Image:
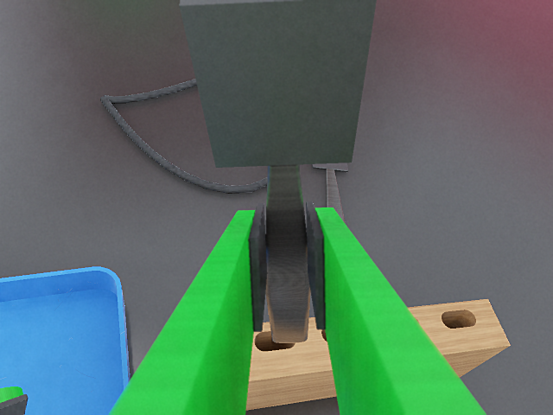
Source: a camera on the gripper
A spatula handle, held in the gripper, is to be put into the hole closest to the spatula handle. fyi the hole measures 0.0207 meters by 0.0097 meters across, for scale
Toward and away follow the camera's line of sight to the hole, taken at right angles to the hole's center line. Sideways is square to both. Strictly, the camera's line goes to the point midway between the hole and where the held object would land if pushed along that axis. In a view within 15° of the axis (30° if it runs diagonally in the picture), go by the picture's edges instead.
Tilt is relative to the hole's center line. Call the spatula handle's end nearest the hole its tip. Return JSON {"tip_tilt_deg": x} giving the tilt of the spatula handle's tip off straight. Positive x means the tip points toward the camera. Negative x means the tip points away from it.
{"tip_tilt_deg": -8}

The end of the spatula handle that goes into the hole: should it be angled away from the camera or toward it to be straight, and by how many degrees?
Toward the camera, 8°

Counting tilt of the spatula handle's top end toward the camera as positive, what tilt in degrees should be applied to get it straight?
-8°

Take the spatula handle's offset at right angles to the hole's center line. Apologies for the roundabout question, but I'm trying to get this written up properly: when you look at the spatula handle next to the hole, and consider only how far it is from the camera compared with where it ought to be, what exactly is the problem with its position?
It's too close to the camera

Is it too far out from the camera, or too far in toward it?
Too far in toward the camera, 5.8 mm.

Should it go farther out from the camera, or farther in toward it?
Farther out from the camera, 5.8 mm.

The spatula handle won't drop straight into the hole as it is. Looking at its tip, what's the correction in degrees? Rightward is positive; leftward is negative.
-10°

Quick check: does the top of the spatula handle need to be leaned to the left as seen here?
No.

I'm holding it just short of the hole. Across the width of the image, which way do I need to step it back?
To the left.

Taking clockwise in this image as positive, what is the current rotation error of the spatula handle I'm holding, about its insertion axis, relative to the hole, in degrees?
+9°
